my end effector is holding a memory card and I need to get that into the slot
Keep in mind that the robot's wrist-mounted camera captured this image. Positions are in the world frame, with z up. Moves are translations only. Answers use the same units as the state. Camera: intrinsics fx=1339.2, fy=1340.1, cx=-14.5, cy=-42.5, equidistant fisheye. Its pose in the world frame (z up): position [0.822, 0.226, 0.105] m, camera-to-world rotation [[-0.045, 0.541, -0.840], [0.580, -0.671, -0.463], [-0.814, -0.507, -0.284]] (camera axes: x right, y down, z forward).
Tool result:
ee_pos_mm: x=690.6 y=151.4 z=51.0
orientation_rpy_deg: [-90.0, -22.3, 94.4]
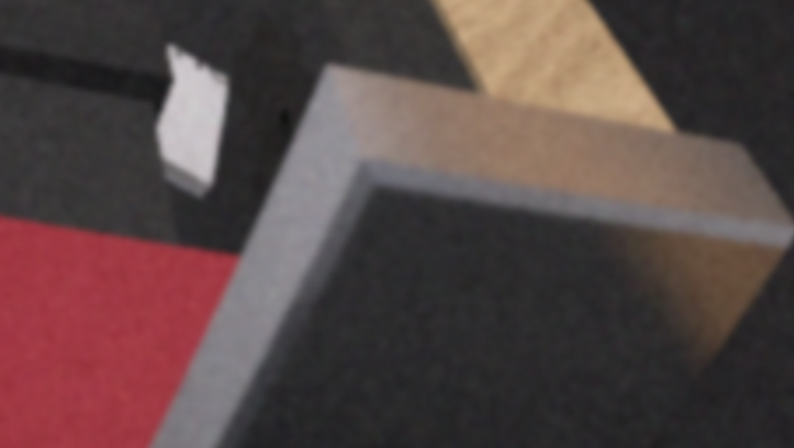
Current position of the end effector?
x=690.6 y=151.4 z=51.0

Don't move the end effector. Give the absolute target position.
x=690.6 y=151.4 z=51.0

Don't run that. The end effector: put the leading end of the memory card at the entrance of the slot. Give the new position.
x=695.2 y=155.5 z=42.0
